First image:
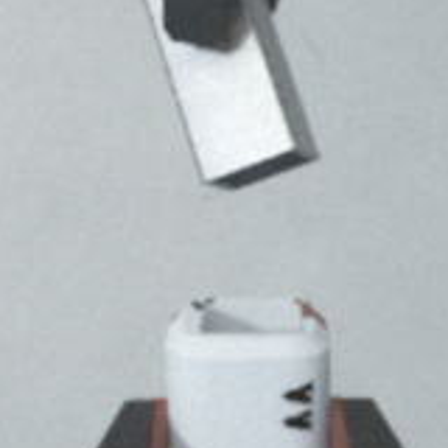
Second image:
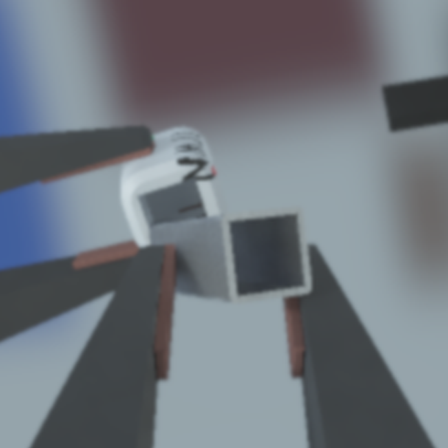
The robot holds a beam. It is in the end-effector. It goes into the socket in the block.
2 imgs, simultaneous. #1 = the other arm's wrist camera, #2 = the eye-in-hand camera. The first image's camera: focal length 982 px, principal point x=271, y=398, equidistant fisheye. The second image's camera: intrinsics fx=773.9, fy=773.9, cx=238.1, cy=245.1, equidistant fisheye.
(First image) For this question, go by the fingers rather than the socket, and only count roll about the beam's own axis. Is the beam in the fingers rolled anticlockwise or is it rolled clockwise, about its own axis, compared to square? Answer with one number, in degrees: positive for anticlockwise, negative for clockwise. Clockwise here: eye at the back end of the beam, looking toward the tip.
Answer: 6.1
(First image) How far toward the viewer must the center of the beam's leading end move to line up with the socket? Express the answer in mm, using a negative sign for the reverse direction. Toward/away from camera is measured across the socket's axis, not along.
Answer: 0.1
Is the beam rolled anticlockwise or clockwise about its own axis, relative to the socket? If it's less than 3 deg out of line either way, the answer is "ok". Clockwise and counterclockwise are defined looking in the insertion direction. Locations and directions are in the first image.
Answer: Clockwise
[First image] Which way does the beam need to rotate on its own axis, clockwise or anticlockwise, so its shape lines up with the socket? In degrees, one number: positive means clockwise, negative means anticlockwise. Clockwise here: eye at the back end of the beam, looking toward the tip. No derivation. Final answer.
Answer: -14.8
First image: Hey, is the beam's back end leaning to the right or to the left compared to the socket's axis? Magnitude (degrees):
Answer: Left, 17.6 deg
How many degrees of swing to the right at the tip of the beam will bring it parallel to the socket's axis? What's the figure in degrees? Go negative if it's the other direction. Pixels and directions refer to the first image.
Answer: -17.6
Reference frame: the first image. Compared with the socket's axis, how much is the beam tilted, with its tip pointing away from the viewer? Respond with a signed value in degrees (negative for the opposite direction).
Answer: -20.4
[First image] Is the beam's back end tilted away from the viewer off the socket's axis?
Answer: Yes
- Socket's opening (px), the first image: x=252, y=317
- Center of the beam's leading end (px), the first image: x=263, y=170
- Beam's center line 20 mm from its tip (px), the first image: x=222, y=47
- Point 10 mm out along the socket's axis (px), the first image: x=251, y=253
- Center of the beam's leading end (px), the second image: x=183, y=255
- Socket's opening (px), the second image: x=175, y=213
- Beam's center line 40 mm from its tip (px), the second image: x=249, y=254
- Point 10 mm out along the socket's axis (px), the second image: x=177, y=228
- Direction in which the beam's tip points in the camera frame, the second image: [-0.36, 0.01, 0.93]
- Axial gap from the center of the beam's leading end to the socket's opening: 22.5 mm
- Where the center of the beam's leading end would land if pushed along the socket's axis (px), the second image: x=177, y=219
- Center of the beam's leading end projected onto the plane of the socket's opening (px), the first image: x=263, y=317
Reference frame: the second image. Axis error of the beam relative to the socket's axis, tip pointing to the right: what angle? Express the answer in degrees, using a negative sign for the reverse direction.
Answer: -16.6
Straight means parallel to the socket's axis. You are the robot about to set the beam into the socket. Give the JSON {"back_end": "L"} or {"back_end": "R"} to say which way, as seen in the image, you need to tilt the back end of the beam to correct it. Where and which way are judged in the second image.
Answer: {"back_end": "L"}
